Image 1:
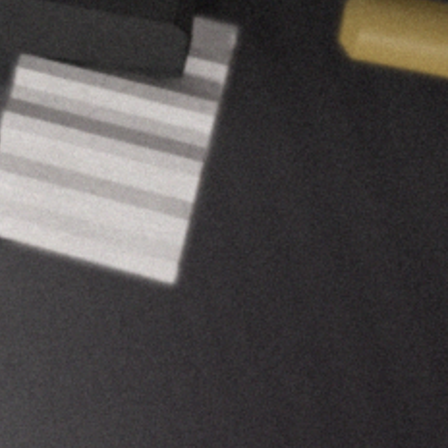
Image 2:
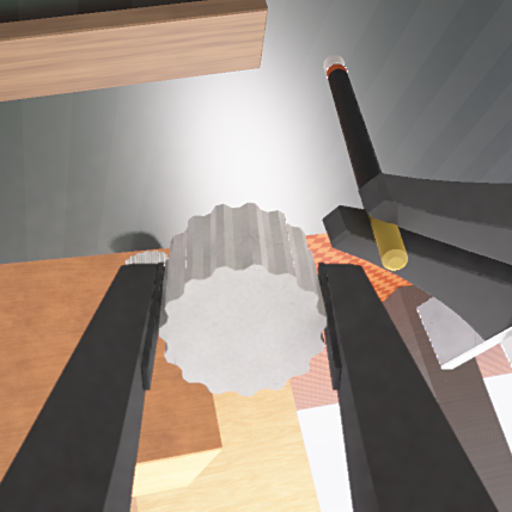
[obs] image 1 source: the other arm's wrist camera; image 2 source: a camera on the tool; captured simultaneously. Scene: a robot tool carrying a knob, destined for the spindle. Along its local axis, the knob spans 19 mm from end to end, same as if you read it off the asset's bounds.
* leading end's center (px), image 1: (206, 154)
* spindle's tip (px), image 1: (343, 20)
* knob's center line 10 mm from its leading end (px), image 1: (113, 130)
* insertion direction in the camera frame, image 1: [0.97, 0.20, -0.13]
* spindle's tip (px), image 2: (395, 263)
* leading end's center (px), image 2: (239, 265)
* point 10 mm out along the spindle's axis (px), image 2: (406, 295)
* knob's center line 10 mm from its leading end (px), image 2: (241, 299)
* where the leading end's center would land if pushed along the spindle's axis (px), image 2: (239, 238)
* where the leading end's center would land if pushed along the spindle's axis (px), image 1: (290, 172)

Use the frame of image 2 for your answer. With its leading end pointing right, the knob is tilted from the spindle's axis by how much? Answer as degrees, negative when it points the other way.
-2

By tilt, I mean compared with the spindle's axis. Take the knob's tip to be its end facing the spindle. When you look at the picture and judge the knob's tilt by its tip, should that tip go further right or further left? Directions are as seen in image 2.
The tip should go further right.

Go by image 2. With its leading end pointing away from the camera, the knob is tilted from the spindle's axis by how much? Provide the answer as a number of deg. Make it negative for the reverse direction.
1

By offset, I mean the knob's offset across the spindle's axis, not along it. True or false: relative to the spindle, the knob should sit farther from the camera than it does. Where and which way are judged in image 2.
True

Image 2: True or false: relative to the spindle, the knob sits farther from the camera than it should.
False

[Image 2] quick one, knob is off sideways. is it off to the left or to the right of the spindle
to the left
